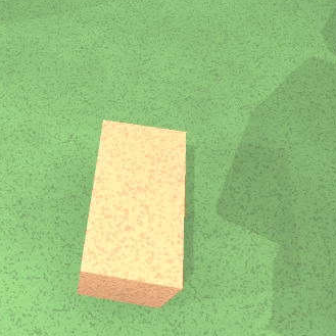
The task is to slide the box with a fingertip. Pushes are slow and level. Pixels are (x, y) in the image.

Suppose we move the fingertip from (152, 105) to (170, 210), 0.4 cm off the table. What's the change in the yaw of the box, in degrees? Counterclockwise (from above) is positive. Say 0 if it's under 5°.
-24
